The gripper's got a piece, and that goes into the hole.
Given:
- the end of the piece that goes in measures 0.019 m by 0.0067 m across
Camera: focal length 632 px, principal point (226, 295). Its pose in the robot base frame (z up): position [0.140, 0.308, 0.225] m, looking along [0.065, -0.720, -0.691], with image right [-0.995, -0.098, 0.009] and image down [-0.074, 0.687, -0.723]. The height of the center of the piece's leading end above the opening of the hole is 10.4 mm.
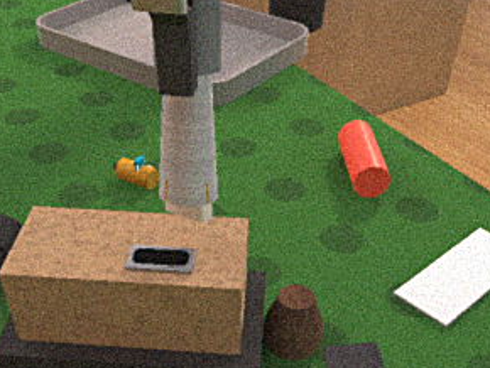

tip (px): (188, 214)
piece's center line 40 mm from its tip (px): (187, 109)
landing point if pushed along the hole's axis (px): (189, 235)
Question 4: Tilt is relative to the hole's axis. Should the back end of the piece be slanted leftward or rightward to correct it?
It should be slanted leftward.
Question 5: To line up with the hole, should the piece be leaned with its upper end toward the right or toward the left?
Its upper end should be leaned toward the left.
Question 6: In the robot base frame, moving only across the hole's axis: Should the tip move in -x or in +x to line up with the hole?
+x
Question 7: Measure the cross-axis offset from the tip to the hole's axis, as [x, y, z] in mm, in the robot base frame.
[8.9, 14.0, 0.0]
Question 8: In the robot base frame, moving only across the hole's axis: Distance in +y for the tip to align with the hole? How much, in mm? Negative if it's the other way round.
14.0
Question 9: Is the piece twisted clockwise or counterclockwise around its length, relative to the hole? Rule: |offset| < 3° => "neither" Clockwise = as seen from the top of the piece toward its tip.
clockwise
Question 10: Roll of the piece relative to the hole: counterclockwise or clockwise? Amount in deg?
clockwise, 31°
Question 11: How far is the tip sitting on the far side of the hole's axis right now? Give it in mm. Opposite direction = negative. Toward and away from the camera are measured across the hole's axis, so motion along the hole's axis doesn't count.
12.0
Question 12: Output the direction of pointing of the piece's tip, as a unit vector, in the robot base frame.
[-0.01, 0.20, -0.98]
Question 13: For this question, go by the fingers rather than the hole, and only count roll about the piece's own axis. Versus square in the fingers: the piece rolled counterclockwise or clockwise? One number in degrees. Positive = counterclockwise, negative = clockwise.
-26
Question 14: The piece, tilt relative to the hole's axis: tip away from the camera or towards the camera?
towards
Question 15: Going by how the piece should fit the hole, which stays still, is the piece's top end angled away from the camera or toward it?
The top end is angled 11 degrees away from the camera.
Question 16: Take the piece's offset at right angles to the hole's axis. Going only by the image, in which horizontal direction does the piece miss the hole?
Rightward
